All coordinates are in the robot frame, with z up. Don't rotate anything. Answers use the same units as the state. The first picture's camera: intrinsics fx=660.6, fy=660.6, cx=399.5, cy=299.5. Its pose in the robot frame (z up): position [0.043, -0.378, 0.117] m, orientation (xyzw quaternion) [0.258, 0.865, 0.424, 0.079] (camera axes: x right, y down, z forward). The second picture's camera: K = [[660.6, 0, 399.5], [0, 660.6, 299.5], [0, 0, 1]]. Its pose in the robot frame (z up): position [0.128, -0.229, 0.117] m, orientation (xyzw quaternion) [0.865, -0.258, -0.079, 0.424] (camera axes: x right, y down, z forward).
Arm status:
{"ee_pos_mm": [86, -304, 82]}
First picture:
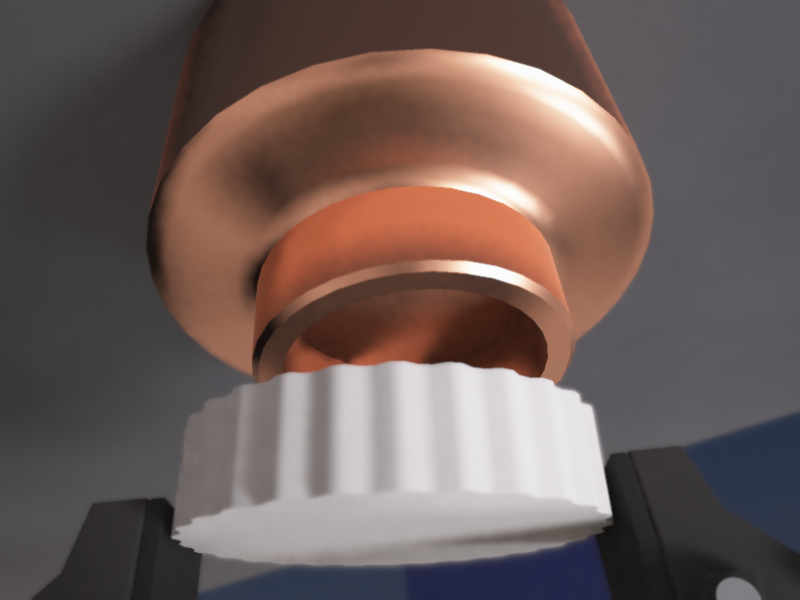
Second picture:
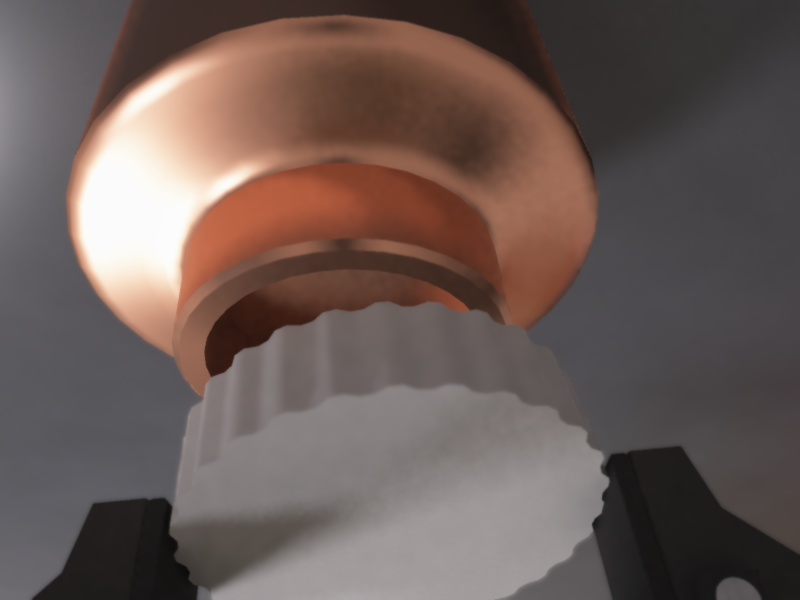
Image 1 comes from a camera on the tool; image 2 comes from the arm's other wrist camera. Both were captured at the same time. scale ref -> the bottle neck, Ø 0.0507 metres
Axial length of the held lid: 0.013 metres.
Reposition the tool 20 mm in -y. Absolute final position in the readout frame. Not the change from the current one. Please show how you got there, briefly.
Now at [86, -304, 82]
Move by [0, -20, 0]
x: 86 + 0 = 86
y: -304 - 20 = -324
z: 82 + 0 = 82
Answer: [86, -324, 82]

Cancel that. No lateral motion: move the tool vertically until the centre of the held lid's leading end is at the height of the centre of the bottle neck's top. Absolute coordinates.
[86, -304, 69]
